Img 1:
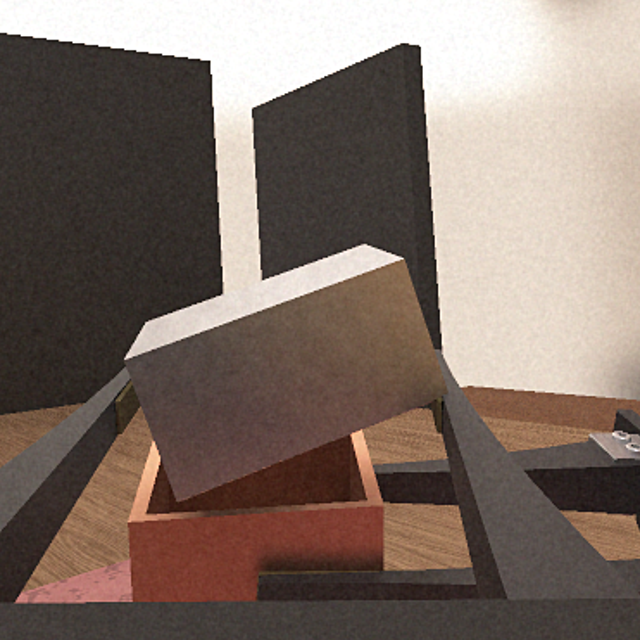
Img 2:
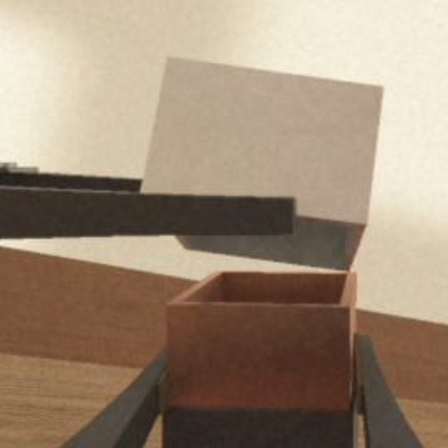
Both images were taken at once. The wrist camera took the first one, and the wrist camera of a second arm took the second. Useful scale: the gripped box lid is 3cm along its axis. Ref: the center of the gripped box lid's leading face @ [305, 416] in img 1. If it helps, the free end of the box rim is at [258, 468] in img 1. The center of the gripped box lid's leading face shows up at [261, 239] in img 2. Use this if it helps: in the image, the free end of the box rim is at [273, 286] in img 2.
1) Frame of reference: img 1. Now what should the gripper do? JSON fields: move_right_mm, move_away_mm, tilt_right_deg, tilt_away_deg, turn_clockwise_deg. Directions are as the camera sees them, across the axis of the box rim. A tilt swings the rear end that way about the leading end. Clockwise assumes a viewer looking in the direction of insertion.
{"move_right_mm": -10.8, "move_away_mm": 1.3, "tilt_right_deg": 18, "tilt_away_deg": -6, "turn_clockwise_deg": 4}
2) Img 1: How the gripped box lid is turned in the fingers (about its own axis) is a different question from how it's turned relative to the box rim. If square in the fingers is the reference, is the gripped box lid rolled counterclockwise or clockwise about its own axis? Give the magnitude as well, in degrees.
counterclockwise, 10 degrees
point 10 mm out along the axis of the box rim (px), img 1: [257, 427]
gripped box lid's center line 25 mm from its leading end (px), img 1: [269, 313]
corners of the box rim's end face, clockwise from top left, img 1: [154, 436], [360, 426], [383, 505], [127, 522]
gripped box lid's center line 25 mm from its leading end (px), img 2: [277, 139]
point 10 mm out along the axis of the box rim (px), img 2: [273, 246]
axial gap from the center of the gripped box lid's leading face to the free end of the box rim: 12.6 mm
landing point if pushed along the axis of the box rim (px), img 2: [261, 293]
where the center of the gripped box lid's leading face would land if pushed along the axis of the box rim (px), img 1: [306, 468]
